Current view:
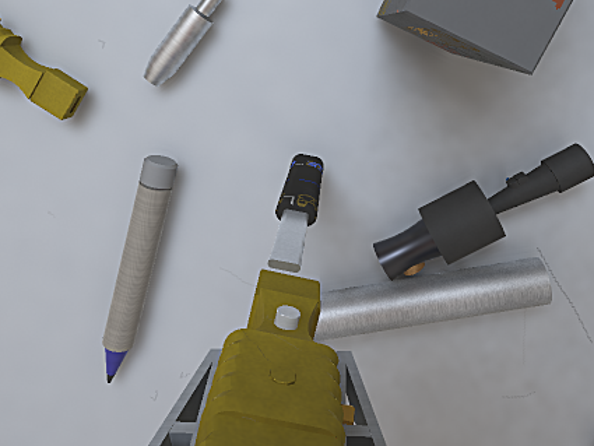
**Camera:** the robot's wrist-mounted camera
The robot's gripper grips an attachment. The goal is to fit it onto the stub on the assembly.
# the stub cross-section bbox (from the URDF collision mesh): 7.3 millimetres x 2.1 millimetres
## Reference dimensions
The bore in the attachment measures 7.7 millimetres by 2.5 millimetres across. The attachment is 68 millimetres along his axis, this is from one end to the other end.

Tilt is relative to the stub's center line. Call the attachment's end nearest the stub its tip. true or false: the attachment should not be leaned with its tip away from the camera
true
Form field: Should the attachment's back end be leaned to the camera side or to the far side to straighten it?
The back end should be leaned 4.2° to the far side.
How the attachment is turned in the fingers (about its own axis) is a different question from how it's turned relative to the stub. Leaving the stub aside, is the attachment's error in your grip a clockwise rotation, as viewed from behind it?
Yes
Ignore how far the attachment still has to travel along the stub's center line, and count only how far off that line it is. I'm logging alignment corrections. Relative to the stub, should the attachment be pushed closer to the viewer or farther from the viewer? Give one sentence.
It should be pushed closer to the viewer.
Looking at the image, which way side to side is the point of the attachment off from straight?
Left
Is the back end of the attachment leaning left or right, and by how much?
Right, 2.2°
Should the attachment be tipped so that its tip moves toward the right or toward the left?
Its tip should move toward the right.
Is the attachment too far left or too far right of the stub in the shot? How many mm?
Right, 1.7 mm
